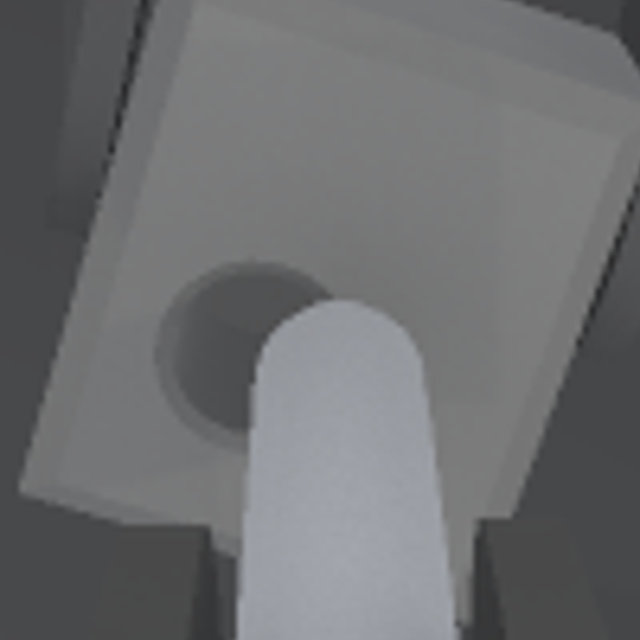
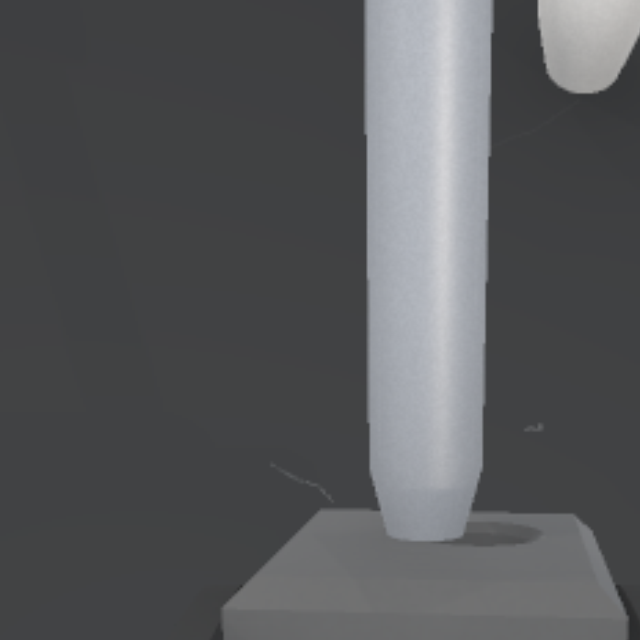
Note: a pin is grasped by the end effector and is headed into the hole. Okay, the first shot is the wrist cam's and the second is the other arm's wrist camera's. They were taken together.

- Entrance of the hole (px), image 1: (255,358)
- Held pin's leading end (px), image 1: (339,355)
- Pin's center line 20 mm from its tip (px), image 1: (342,463)
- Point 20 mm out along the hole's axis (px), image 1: (246,466)
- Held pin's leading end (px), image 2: (425,534)
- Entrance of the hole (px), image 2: (478,533)
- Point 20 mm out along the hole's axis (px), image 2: (483,312)
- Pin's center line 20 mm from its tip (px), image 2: (426,309)
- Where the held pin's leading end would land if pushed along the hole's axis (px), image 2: (425,535)
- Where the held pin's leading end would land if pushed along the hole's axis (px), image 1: (339,354)
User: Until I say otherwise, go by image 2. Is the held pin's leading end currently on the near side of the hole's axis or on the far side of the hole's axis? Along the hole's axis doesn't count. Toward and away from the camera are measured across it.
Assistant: Near side
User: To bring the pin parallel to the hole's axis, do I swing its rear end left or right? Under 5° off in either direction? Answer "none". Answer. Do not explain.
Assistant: none
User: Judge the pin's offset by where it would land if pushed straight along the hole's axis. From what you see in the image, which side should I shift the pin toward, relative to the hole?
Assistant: The right
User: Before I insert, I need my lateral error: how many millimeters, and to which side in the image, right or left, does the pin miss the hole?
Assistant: 5.0 mm, left
